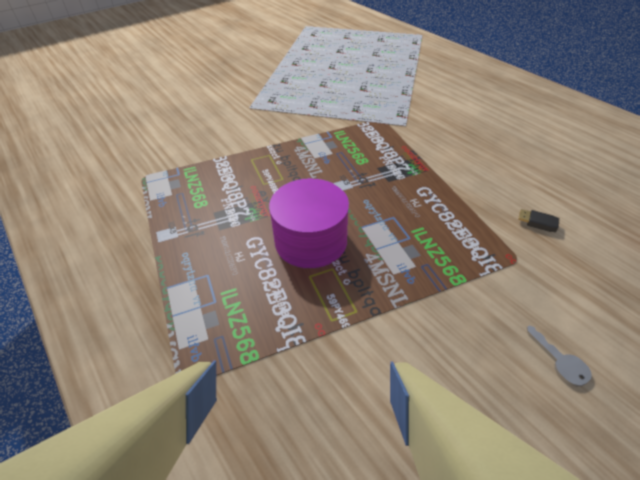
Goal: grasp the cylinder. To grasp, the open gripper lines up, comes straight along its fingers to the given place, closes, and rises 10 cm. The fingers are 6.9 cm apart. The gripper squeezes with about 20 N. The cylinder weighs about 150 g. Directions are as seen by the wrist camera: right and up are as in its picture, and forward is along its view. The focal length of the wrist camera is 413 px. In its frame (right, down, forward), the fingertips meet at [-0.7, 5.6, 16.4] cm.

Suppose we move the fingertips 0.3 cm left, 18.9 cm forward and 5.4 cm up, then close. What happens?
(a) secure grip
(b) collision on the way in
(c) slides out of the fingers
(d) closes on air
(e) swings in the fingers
c
